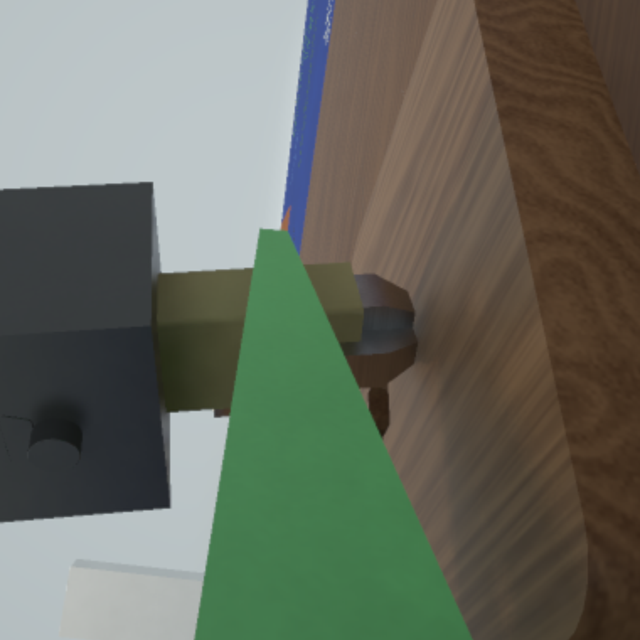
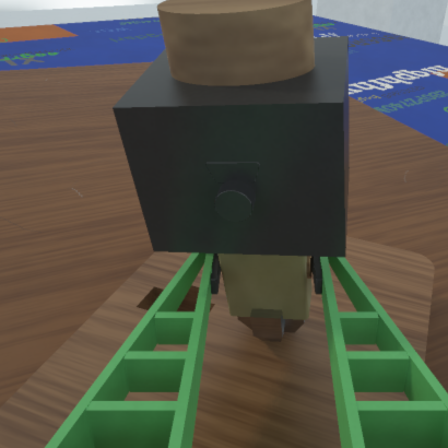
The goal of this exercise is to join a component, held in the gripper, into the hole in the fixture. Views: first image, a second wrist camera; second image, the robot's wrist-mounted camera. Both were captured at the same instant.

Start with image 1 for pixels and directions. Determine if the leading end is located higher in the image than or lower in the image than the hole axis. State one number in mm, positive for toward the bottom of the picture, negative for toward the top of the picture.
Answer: -16.2
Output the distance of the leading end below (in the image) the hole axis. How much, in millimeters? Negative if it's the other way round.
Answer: -16.2
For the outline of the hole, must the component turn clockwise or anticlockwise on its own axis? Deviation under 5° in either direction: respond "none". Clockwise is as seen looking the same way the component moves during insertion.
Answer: Clockwise
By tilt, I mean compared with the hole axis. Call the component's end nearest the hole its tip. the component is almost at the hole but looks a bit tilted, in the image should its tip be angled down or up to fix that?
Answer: its tip should be angled down.
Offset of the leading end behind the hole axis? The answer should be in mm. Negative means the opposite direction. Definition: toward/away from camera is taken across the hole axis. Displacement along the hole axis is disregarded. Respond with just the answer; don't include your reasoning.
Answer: -21.6
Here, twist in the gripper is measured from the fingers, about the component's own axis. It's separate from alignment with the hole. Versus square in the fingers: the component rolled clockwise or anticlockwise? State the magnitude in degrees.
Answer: 8.7° clockwise
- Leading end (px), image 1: [407, 327]
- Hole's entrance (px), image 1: [375, 425]
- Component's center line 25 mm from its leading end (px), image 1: [241, 338]
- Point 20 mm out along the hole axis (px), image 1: [262, 411]
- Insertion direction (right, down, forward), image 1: [0.99, 0.14, 0.06]
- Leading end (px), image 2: [274, 324]
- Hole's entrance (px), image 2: [176, 305]
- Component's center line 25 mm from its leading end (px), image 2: [264, 249]
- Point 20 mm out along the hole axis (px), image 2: [174, 242]
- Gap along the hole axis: 1.6 mm
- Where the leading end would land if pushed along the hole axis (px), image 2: [274, 329]
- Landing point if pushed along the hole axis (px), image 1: [417, 328]
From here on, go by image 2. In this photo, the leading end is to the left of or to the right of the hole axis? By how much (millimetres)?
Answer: 25.5 mm right
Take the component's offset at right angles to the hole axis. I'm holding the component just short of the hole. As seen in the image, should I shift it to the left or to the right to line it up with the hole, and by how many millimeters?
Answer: To the left, 25.5 mm
